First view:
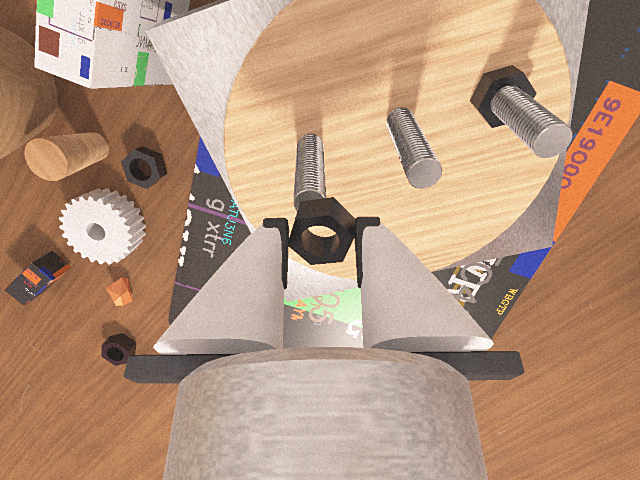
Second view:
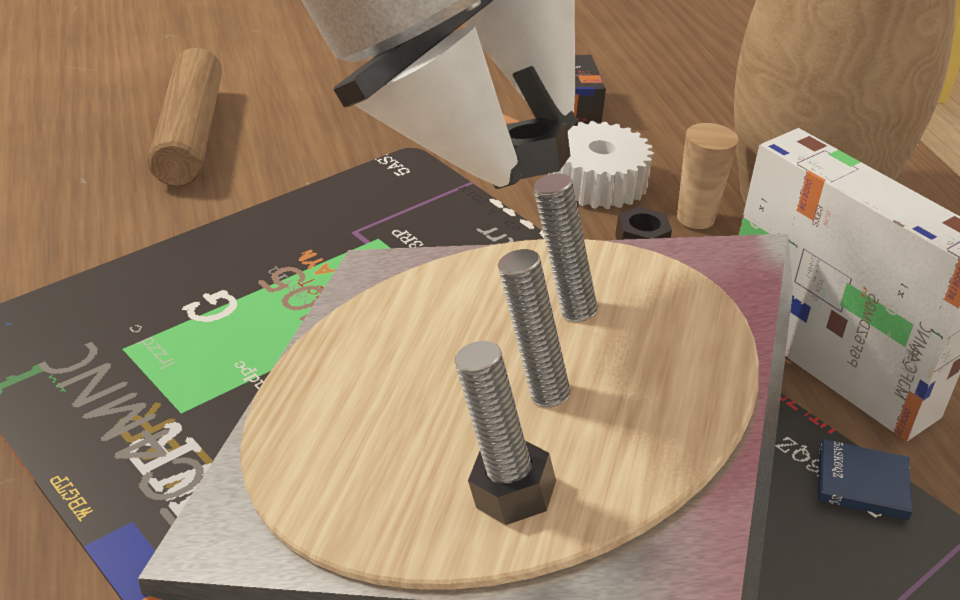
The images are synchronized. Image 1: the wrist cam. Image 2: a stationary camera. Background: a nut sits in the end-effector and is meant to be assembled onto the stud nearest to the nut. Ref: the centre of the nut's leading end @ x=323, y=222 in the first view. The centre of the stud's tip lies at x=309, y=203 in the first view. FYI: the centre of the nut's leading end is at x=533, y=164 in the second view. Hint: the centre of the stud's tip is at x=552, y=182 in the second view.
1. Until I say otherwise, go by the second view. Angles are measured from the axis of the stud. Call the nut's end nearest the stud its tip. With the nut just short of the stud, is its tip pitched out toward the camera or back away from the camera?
Out toward the camera
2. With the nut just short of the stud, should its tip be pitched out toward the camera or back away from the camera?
Back away from the camera
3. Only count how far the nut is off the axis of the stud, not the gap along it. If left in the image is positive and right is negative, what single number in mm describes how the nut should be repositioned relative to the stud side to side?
-4.2 mm
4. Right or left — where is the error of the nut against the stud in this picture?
Left
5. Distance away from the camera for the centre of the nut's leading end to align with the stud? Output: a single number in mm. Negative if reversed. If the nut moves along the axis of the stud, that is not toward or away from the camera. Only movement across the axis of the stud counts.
2.7
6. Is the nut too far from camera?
No
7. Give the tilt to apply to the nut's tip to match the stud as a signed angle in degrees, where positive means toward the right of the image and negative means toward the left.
+4°
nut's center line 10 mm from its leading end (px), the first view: x=320, y=241
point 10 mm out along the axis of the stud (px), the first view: x=309, y=220
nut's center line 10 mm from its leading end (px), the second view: x=528, y=131
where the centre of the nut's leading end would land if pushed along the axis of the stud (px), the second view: x=539, y=190
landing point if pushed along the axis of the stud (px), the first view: x=322, y=208
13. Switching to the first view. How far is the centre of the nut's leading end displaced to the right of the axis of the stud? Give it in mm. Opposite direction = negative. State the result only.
4.6
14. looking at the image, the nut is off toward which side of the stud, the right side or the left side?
the right side
